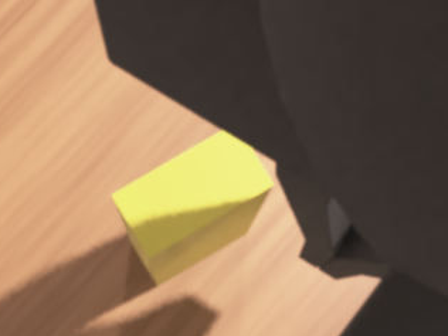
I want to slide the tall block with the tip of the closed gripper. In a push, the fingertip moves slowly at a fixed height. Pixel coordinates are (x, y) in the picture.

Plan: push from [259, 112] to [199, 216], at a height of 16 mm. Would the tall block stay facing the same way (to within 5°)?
Yes
